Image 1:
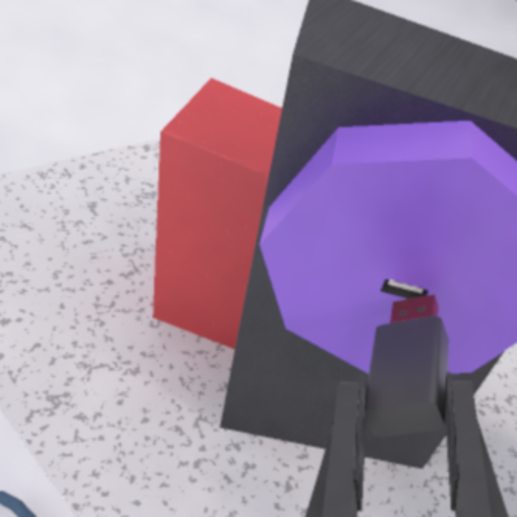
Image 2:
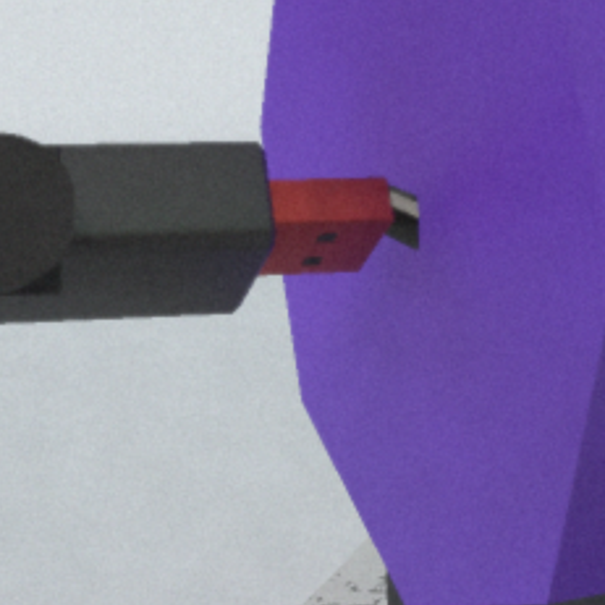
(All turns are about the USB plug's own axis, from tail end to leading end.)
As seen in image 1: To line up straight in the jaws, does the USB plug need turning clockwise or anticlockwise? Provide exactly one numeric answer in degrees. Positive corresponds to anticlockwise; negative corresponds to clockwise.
-16
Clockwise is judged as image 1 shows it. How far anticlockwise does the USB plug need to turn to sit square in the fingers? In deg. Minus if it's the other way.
-16
